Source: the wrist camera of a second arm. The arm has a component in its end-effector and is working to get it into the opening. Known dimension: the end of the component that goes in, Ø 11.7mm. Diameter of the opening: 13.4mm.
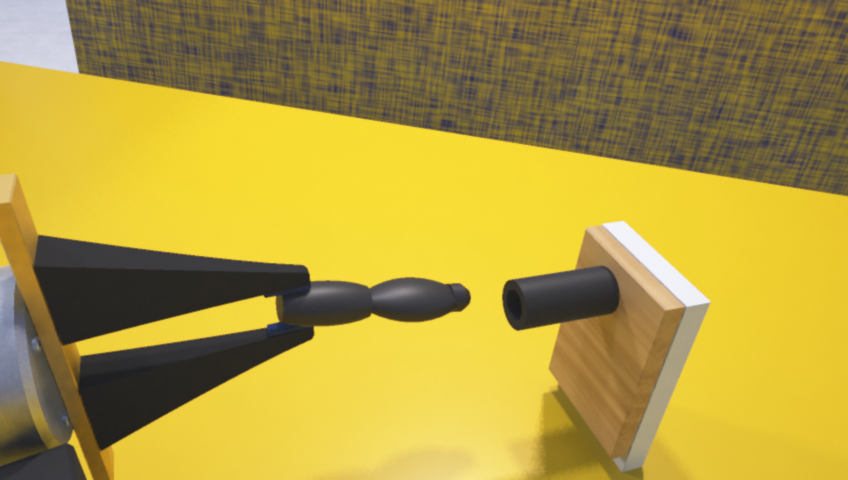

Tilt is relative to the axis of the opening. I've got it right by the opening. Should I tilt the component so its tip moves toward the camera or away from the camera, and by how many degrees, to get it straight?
Tip toward the camera, 5°
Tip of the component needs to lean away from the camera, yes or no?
No
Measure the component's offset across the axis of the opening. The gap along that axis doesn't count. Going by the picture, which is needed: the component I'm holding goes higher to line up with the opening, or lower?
lower
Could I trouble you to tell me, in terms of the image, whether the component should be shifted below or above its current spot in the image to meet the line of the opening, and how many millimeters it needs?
Below, 6 mm
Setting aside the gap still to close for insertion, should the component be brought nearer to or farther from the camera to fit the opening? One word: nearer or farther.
nearer
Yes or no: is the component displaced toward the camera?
No
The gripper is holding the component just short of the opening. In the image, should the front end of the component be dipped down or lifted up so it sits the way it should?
up
